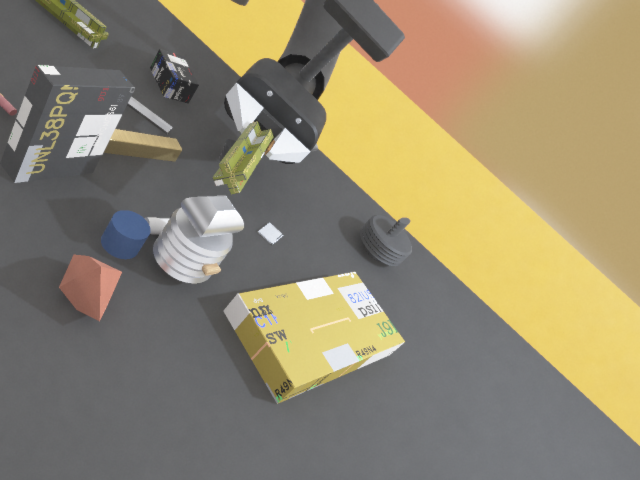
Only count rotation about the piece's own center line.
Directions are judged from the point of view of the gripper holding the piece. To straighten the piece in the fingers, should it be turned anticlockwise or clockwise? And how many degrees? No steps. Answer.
Clockwise, 31°

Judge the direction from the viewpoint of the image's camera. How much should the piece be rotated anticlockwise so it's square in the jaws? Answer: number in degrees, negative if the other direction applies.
31
